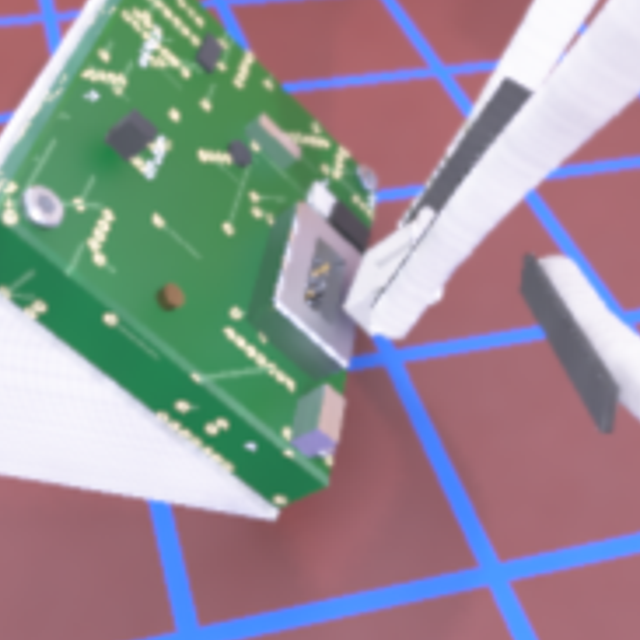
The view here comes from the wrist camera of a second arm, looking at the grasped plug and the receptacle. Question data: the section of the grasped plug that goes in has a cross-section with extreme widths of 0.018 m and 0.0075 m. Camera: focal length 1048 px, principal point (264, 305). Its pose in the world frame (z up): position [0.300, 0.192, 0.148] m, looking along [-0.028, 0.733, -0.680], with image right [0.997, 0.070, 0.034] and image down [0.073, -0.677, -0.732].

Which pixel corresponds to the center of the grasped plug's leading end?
(368, 293)

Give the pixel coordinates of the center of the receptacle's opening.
(325, 279)

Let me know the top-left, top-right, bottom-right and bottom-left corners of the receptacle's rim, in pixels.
(317, 234), (345, 261), (333, 328), (302, 300)

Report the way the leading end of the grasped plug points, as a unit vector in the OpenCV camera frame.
[-0.65, 0.45, 0.61]

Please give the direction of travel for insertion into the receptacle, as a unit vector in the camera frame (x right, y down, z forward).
[-0.70, 0.43, 0.57]

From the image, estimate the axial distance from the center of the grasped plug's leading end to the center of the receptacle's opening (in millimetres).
2.9 mm

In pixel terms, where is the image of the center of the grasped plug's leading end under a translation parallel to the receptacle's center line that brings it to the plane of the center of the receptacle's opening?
(356, 300)

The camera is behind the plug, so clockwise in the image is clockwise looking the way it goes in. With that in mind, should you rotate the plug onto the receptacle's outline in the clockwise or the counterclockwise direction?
Rotate it in the counterclockwise direction.

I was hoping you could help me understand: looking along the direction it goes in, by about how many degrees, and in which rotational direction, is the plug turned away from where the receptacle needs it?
8° clockwise

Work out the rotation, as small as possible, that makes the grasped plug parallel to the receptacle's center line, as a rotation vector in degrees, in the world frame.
[-1, 4, 1]

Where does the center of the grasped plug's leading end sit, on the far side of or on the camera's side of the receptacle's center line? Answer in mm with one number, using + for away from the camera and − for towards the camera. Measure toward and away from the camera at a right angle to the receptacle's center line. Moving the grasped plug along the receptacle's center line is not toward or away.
5.8

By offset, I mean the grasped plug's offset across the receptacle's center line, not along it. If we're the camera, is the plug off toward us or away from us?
away from us

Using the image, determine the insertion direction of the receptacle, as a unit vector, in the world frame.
[-0.69, 0.07, -0.72]

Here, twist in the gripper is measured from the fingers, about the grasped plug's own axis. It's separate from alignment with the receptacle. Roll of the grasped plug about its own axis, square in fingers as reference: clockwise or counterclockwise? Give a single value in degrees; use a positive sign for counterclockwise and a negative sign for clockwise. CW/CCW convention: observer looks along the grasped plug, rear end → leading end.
0

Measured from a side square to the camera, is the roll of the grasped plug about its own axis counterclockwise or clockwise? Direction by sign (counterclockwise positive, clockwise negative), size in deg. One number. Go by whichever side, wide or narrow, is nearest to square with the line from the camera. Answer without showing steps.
22
